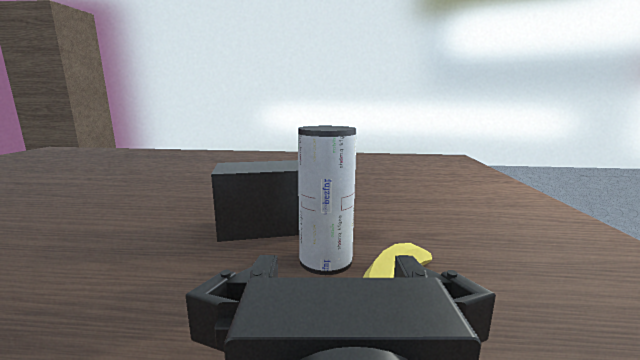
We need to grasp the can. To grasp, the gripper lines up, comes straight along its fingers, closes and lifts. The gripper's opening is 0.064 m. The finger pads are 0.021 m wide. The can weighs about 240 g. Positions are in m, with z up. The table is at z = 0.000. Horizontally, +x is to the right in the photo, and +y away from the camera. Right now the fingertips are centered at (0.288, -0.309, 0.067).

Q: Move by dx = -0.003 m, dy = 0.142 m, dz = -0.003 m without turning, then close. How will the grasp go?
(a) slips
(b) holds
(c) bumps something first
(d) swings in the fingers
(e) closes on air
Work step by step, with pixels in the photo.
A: Open fingertips: (293, 197) and (357, 197)
Their height above the table: 0.064 m
Way in: clear.
The fingers overlap it by 0.039 m from their tips.
Width at the pads: 0.052 m
Once gripped, the pads press on it head-on.
Weight: about 240 g
Center of mass: (326, 198)
The pads can hold that.
Answer: b
